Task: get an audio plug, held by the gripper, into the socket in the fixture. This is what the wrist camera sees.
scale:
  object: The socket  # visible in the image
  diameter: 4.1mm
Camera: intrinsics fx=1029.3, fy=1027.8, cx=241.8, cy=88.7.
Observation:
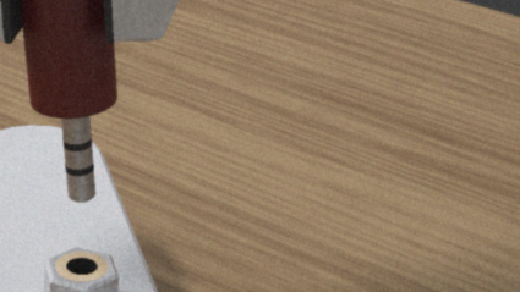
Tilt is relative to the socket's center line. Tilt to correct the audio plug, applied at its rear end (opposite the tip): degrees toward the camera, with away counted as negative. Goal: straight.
-2°
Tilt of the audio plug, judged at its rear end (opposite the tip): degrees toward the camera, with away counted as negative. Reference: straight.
2°
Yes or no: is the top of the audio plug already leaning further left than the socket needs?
yes
